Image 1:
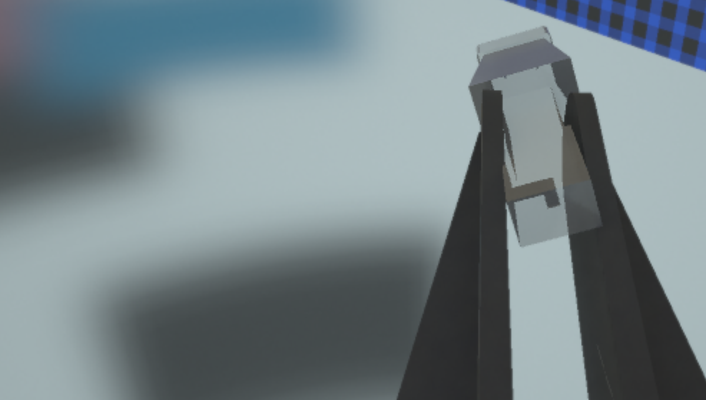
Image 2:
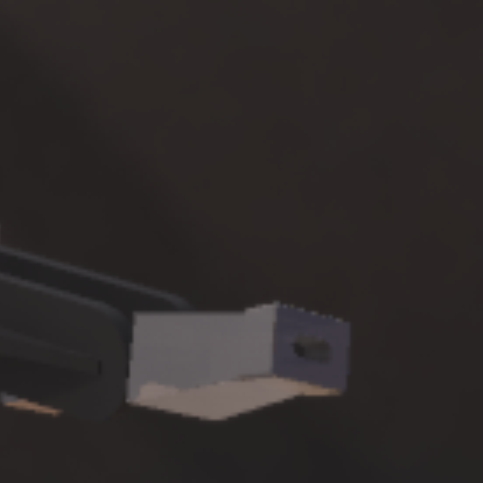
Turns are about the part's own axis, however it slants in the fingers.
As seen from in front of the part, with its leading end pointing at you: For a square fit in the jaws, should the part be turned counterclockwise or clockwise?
counterclockwise
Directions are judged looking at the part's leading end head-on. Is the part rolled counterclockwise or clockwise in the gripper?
clockwise
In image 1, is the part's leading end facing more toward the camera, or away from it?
away
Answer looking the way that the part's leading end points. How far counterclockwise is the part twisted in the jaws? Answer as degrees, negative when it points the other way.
18
